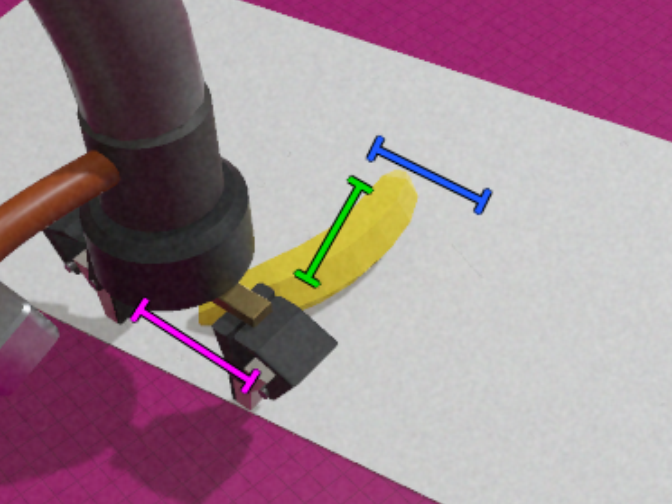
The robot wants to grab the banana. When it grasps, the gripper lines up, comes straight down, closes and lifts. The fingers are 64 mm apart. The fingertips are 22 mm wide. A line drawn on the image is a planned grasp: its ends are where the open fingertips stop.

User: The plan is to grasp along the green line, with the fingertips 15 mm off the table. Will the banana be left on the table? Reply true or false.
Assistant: true
